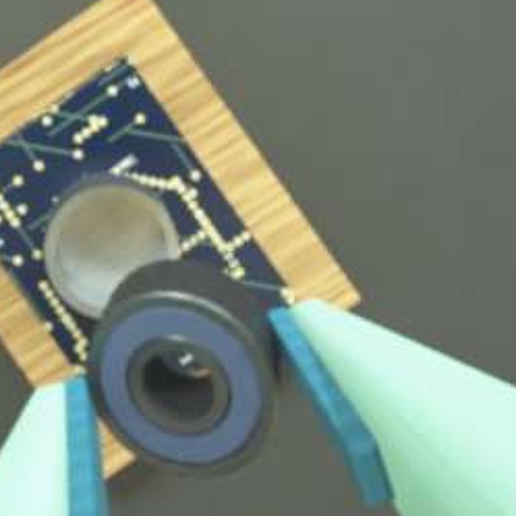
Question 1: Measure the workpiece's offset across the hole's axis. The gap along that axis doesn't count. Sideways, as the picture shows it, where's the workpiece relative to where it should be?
Too far right

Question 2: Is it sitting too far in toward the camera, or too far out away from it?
Too far in toward the camera

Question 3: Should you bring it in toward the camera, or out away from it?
Out away from it

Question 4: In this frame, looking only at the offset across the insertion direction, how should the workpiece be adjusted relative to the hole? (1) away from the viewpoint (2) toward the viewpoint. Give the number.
1

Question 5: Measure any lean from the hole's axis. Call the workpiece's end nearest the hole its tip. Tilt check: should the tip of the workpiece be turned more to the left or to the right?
left
